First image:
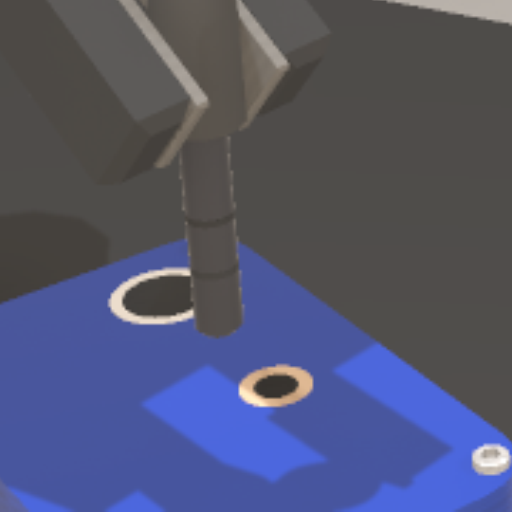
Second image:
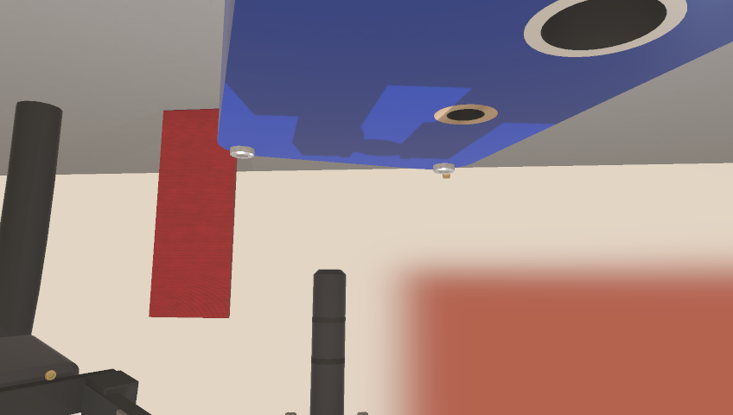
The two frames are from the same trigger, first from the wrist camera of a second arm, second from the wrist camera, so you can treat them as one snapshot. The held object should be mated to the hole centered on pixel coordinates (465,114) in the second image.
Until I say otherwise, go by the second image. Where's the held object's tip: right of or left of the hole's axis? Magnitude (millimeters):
Left, 25 mm

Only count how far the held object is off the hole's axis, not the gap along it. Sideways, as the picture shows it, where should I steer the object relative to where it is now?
Further right

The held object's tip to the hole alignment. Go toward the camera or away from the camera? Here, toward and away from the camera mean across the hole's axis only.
Toward

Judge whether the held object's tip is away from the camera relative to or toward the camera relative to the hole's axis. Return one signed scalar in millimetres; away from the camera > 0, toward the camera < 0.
14
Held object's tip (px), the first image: [219, 328]
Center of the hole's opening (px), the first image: [275, 386]
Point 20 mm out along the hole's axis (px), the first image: [266, 265]
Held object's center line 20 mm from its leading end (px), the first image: [207, 192]
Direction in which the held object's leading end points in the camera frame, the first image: [0.02, 0.95, 0.31]
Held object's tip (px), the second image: [329, 269]
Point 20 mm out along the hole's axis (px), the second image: [467, 228]
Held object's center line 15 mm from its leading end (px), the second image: [328, 348]
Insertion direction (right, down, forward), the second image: [0.01, -0.99, 0.16]
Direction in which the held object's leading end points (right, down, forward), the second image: [0.01, -0.99, 0.16]
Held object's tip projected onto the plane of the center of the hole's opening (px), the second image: [332, 137]
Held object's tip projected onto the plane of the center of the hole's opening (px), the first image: [235, 502]
